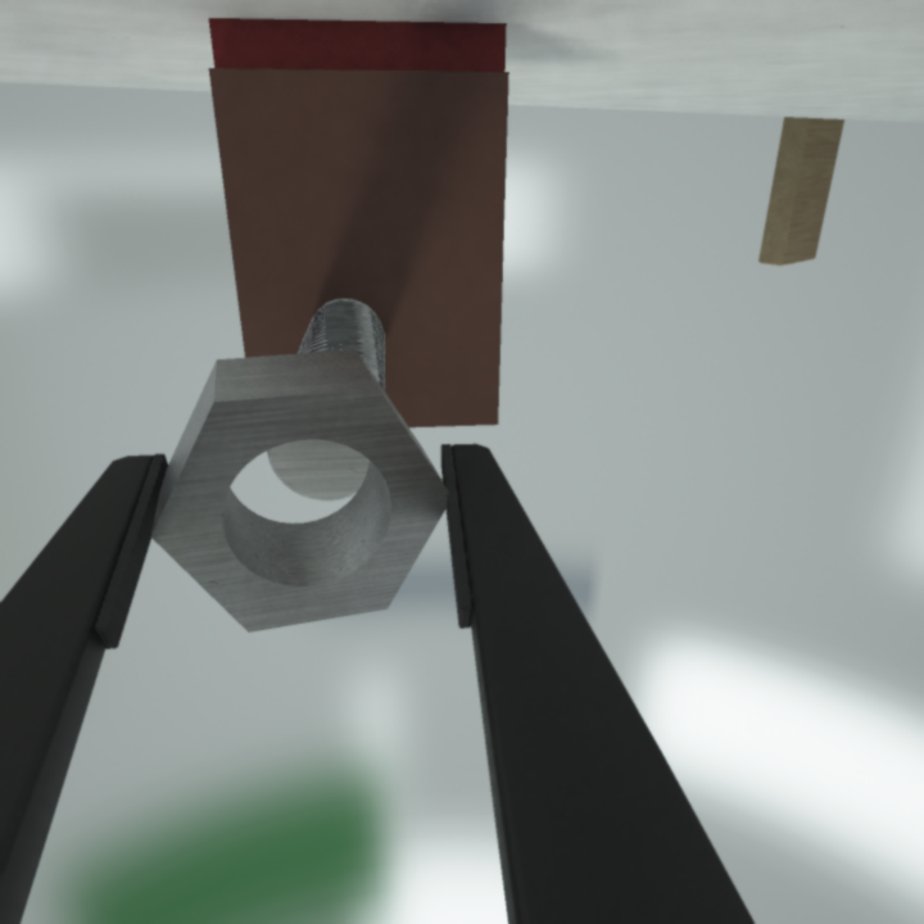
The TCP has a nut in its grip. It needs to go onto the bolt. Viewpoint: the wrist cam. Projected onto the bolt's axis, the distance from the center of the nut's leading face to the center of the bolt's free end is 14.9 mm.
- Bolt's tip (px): [326, 451]
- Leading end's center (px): [298, 460]
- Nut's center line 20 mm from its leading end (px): [309, 515]
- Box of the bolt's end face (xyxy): [269, 399, 381, 499]
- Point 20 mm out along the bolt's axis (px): [317, 497]
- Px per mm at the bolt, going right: 5.2
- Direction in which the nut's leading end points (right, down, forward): [-0.28, -0.41, 0.87]
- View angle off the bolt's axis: 24°
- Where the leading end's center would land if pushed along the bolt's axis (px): [306, 428]

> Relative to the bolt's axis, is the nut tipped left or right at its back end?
Right

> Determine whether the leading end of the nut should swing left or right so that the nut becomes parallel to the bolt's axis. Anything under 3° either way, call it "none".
Right

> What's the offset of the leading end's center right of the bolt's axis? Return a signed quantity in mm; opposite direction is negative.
-4.5

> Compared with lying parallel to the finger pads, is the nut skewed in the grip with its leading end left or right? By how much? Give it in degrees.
Left, 11°

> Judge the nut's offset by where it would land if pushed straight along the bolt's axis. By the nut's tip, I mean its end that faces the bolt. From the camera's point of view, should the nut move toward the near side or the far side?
Toward the far side.
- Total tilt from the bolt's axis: 11°
